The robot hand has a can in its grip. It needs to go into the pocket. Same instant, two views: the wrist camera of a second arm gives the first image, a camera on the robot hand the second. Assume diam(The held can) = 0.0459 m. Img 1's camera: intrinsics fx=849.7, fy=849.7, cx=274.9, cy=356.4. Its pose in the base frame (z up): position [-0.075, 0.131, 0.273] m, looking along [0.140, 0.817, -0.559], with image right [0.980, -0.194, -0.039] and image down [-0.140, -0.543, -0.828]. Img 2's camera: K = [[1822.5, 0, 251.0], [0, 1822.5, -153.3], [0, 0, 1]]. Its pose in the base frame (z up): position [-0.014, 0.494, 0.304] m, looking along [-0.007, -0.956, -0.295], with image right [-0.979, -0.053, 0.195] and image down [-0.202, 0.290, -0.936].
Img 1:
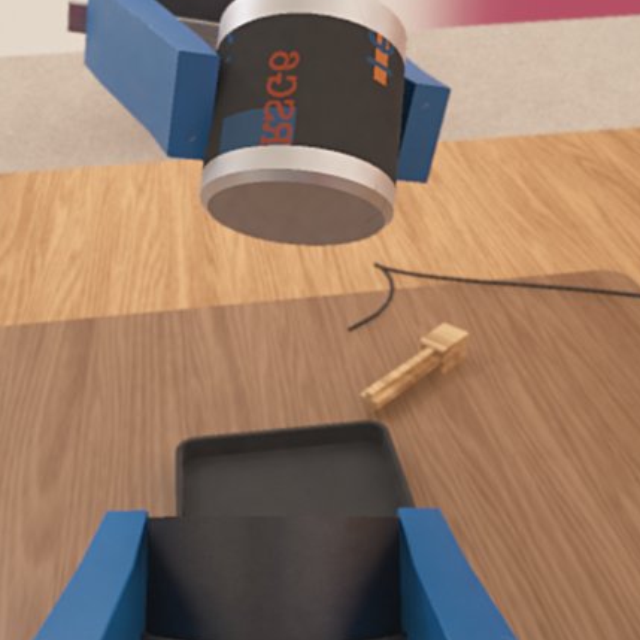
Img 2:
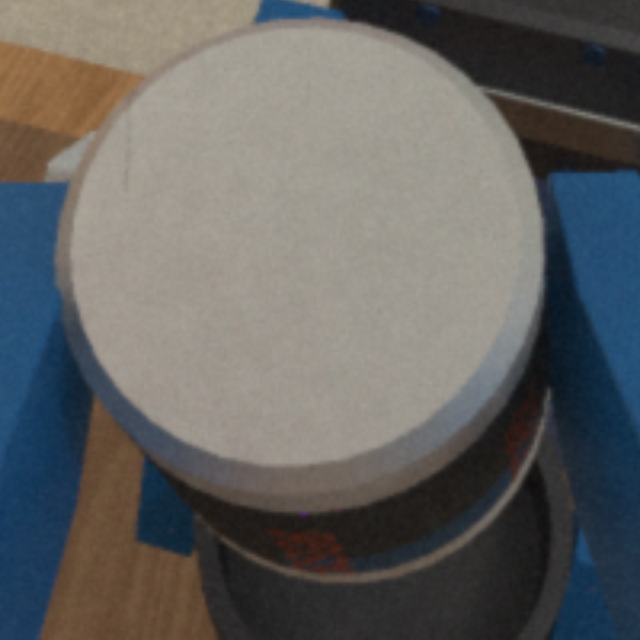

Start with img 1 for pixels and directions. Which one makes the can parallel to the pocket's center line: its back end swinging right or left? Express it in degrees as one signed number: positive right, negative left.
-5

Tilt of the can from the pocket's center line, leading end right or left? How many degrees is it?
Left, 5°

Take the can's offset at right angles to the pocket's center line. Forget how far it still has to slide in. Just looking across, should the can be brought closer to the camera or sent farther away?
farther away

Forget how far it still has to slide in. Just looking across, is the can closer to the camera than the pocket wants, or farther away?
closer
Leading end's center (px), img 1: (295, 216)
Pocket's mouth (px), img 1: (273, 517)
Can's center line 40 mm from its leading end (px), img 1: (310, 61)
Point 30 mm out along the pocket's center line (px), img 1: (274, 385)
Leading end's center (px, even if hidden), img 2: (347, 373)
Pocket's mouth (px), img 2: (382, 519)
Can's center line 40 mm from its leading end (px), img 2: (302, 259)
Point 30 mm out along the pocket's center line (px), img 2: (381, 481)
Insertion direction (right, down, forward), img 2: [0.06, 0.49, 0.87]
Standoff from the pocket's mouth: 7.0 cm
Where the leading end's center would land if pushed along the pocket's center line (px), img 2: (355, 484)
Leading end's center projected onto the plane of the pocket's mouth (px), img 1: (296, 517)

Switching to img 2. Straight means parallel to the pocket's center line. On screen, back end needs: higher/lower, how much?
Lower, 2°

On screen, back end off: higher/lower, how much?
Higher, 2°
